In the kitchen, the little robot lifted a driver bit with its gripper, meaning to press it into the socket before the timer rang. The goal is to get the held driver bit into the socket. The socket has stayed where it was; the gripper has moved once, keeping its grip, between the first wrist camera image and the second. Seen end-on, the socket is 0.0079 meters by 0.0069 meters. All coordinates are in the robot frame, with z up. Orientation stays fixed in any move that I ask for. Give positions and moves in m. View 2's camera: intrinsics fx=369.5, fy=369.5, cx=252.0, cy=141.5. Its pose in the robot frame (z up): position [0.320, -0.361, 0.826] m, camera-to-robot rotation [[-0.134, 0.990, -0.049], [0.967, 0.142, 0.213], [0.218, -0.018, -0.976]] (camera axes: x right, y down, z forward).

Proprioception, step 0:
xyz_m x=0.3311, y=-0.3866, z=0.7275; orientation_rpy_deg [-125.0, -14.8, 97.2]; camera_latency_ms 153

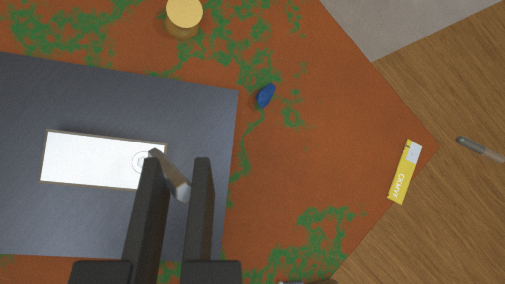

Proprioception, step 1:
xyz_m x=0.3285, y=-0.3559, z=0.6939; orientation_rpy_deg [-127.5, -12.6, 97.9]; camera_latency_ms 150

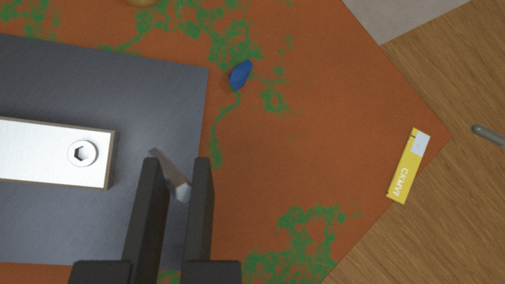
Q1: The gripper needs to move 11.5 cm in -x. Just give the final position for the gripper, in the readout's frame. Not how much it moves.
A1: x=0.2135, y=-0.3559, z=0.6939
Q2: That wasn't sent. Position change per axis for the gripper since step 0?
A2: x=-0.0026, y=0.0307, z=-0.0336
